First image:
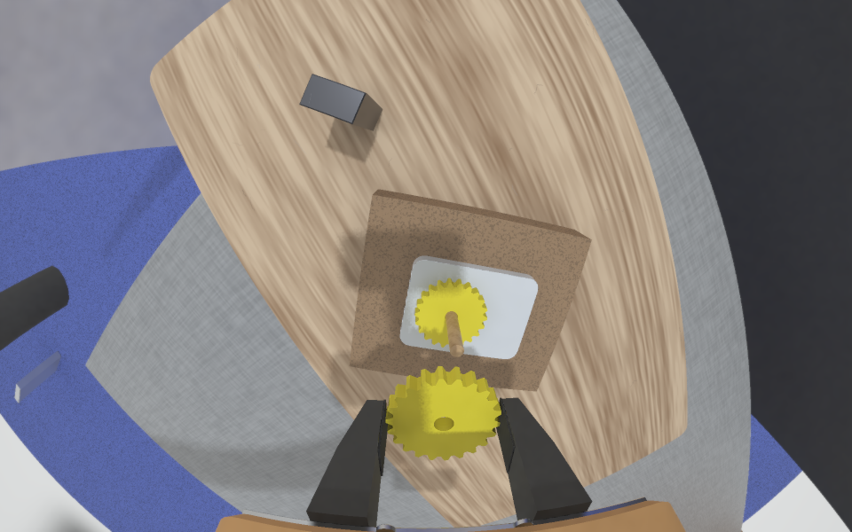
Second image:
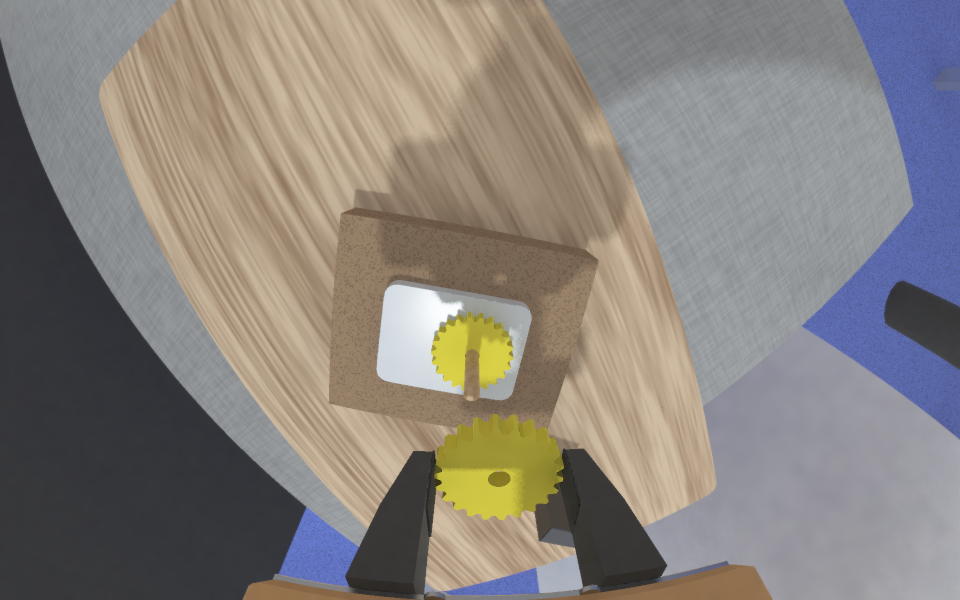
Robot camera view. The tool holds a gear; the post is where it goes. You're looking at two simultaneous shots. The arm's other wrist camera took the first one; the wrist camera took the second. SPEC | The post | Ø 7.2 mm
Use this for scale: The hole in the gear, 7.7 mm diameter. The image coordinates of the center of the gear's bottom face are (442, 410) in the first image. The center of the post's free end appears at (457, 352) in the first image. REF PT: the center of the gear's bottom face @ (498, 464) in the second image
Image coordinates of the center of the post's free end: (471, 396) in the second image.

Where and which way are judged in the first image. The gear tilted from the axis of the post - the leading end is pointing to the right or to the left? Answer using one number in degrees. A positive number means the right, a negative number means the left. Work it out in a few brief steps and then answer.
Leading end at (442, 410)
10 mm back along its center line: (444, 428)
If it were straight, that would be at (444, 428)
The difference has a component of 0.0 px to the left
At about 2.7 px/mm, that's 0.0 / 2.7 = 0.0 mm
Its tail end leans asin(0.0 / 10) = 0° that way
Final answer: 0
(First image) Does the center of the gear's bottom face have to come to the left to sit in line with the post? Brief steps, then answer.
Leading end at (442, 410), post at (457, 352)
Gap along the axis ≈ 44.2 mm
Pushed straight on, it lands at (438, 351)
Its miss has a component of 18.7 px to the left
Scale that way ≈ 2.01 px/mm
Offset = 18.7 / 2.01 = 9.3 mm
Final answer: no
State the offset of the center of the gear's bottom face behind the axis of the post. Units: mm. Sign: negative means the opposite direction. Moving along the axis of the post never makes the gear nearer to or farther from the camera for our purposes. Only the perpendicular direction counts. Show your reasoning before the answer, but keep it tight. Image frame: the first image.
The first image: leading end at (442, 410), post at (457, 352)
The second image: leading end at (498, 464), post at (471, 396)
Let g be the gap along the axis, d the offset away from the first image's camera, and s the offset to the right in the first image
s ≈ -9.3 mm
In the first image it looks 22.2 mm out along the axis: 0.55 g + 0.84 d + 0.04 s = 22.2
In the second image it looks 24.2 mm out along the axis: 0.54 g - 0.83 d + 0.12 s = 24.2
Solving: g = 44.0 mm, d = -1.9 mm
Final answer: -1.9
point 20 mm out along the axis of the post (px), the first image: (461, 376)
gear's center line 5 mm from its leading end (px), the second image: (498, 473)
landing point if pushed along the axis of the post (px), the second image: (493, 397)
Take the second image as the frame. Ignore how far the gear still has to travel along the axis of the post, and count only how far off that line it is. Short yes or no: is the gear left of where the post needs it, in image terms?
No
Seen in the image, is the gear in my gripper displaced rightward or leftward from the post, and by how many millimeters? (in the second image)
Rightward, 9.5 mm
